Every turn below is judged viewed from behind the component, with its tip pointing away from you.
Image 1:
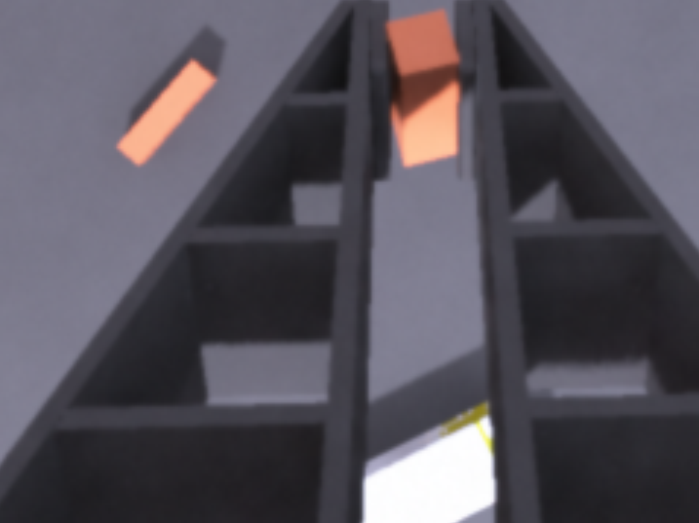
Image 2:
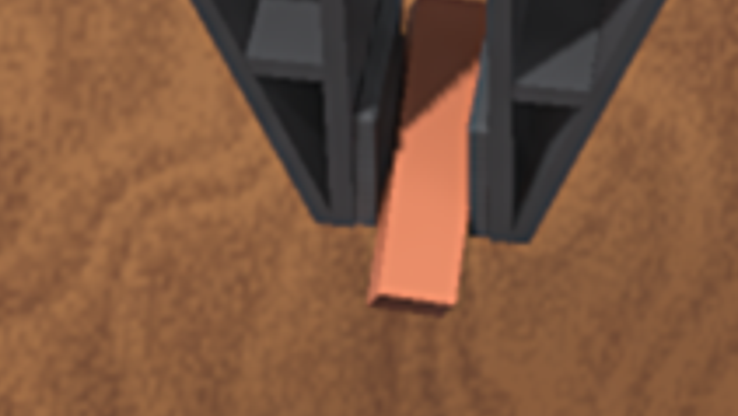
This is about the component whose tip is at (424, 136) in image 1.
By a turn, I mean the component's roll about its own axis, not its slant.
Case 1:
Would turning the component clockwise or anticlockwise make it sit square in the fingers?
clockwise
